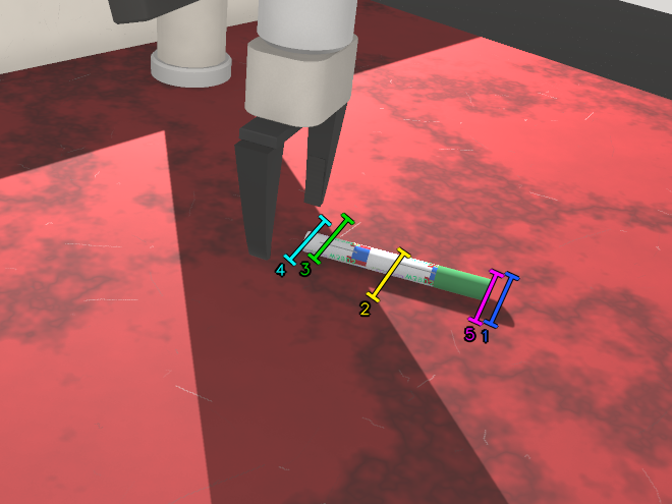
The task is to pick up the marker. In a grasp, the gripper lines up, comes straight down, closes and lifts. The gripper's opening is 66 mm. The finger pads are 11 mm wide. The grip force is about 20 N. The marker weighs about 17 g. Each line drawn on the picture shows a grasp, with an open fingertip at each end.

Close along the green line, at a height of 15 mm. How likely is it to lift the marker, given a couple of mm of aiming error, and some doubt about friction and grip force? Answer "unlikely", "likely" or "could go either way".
unlikely
